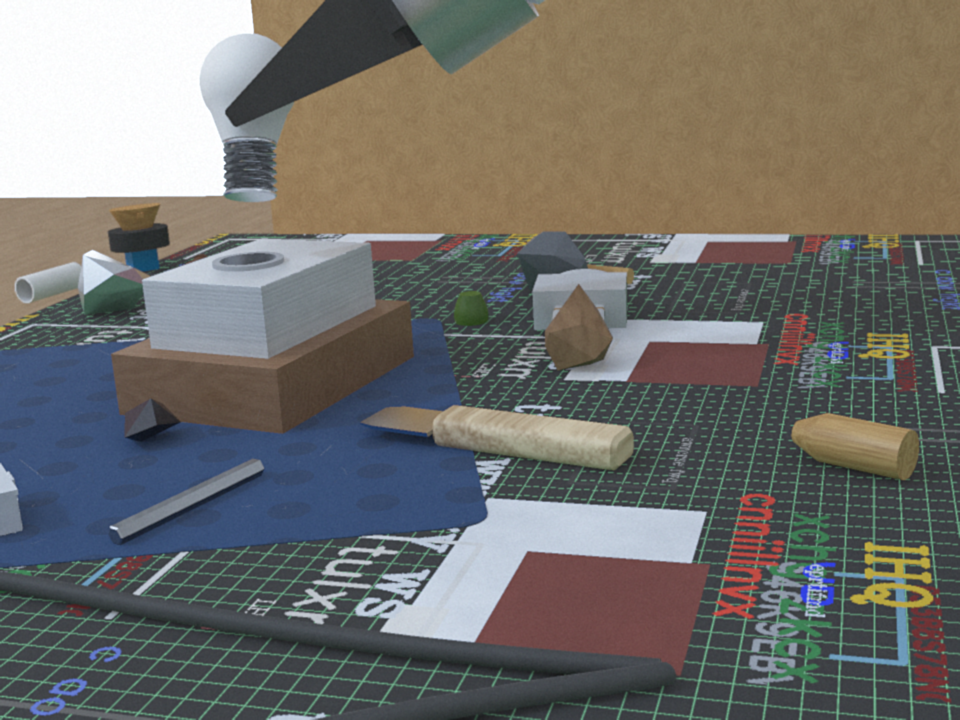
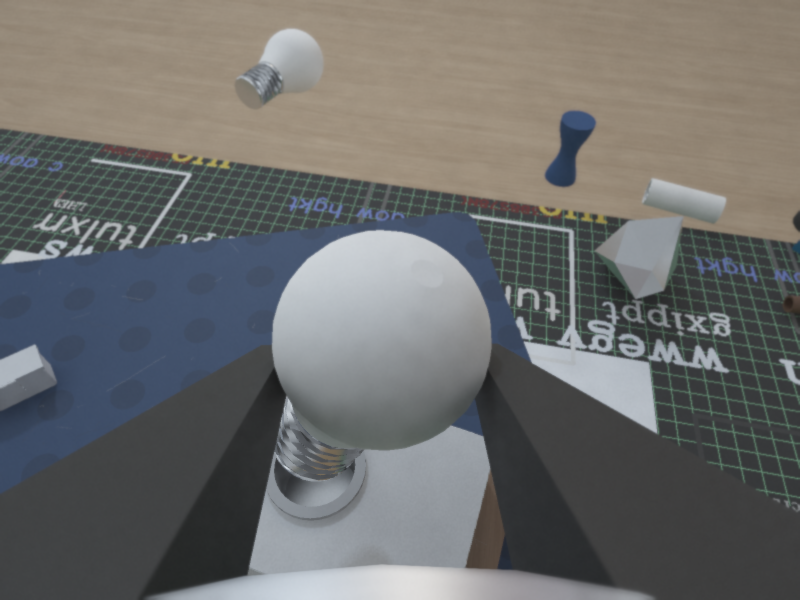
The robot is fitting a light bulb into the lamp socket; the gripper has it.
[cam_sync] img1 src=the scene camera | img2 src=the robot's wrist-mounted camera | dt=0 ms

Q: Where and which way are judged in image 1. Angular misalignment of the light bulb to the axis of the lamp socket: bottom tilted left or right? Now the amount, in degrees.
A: Left, 5.2 deg

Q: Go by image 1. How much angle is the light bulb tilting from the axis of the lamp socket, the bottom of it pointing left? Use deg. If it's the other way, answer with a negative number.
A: 5.2

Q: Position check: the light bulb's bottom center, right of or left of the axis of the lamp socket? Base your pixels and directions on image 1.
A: Right

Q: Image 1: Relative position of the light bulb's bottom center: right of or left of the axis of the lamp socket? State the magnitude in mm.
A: Right, 4.1 mm

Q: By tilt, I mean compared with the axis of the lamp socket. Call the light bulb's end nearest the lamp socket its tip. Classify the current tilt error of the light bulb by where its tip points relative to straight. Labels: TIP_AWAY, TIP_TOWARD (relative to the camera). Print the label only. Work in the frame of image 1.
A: TIP_TOWARD

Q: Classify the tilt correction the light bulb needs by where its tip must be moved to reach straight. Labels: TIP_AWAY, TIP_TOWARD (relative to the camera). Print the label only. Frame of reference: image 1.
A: TIP_AWAY

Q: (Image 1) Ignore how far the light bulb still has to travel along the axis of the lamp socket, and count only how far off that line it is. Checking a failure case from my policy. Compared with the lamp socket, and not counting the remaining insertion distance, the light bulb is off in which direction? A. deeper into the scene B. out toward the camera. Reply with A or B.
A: A
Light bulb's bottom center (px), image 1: (250, 196)
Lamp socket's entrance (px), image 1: (248, 259)
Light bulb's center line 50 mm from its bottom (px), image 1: (248, 93)
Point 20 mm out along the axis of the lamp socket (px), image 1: (243, 217)
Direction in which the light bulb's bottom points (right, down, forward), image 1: [0.03, 1.00, -0.08]
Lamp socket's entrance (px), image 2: (314, 465)
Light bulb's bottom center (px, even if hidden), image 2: (314, 439)
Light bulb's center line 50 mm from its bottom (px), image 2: (374, 350)
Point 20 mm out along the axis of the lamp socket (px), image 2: (308, 441)
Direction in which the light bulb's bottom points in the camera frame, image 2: [-0.38, 0.58, 0.72]
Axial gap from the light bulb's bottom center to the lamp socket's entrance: 29.2 mm
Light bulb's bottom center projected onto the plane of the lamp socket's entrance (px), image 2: (322, 475)
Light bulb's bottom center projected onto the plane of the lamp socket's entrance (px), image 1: (256, 257)

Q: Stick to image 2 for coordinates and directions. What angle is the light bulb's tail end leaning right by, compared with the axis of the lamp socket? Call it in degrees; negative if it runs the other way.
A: 20.0

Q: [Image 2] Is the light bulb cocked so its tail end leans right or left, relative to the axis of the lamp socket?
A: Right

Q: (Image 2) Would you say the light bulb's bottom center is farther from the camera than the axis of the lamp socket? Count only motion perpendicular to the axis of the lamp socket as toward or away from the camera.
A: No

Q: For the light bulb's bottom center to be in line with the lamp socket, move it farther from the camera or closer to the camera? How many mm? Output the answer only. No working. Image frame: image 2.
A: Farther, 4.2 mm
